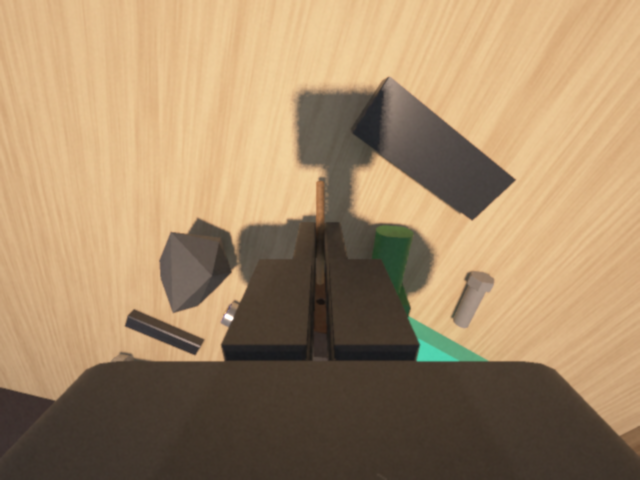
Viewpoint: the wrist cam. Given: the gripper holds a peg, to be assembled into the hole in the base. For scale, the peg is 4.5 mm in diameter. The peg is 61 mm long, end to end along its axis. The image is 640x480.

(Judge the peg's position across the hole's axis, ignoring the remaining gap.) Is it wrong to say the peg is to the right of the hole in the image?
Yes

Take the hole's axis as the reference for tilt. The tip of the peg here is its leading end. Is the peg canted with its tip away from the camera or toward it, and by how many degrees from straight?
Tip toward the camera, 4°

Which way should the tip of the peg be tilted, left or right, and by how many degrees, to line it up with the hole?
Left, 5 degrees

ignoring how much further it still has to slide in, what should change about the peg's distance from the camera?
make it closer

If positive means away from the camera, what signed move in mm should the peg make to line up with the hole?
-3.8 mm
